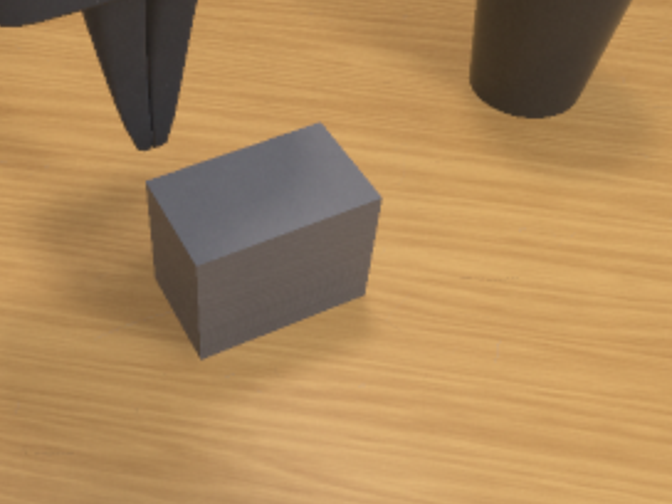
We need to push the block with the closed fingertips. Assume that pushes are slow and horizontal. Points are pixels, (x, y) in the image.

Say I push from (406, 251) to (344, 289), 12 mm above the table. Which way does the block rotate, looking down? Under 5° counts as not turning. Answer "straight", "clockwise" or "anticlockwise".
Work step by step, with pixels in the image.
In the image, it goes mostly left.
The center of mass is at (260, 241). Projected to the push's height, it's at (259, 270).
The push's line passes below the center of mass.
Pushing left, below the center of mass, turns it clockwise.
Answer: clockwise
